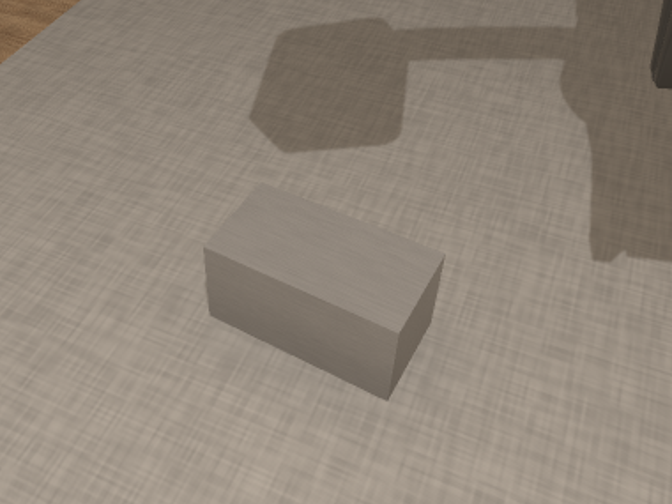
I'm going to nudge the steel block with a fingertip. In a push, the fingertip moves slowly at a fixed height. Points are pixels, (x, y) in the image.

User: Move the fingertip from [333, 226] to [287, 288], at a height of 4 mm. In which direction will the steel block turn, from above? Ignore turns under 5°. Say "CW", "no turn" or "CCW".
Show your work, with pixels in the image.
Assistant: In the image, it goes mostly down.
The center of mass is at [321, 286]. Projected to the push's height, it's at [319, 313].
The push's line passes left of the center of mass.
Pushing down, left of the center of mass, turns it counterclockwise.
Answer: CCW
